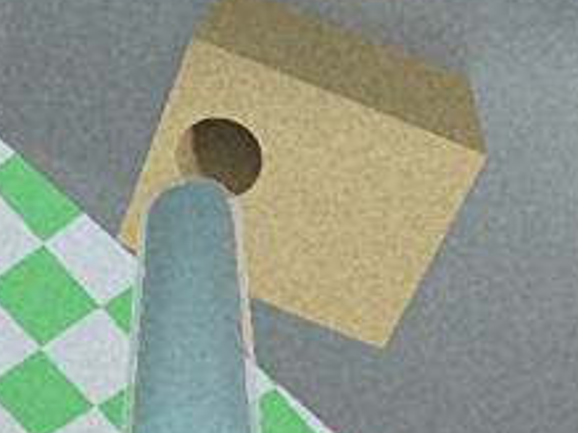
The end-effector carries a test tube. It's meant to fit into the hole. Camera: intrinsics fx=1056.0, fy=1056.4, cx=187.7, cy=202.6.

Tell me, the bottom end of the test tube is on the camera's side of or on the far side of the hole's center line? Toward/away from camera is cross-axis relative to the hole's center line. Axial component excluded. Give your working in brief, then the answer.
Leading end at (190, 217), hole at (219, 158)
Gap along the axis ≈ 48.9 mm
Pushed straight in, it lands at (227, 123)
Its miss has a component of 35.9 px towards the camera
Scale that way ≈ 4.19 px/mm
Offset = 35.9 / 4.19 = 8.6 mm
So: camera's side
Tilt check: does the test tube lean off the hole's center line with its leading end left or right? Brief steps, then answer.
Leading end at (190, 217)
50 mm back along its center line: (191, 394)
If it were straight, that would be at (129, 372)
The difference has a component of 65.6 px right
At about 7.36 px/mm, that's 65.6 / 7.36 = 8.9 mm
Its rear end leans asin(8.9 / 50) = 10° that way, so its leading end points left
So: left
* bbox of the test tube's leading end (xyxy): [145, 176, 235, 255]
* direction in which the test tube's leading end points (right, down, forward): [0.00, -0.47, 0.88]
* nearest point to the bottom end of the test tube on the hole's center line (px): (181, 258)
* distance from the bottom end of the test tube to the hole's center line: 8.6 mm
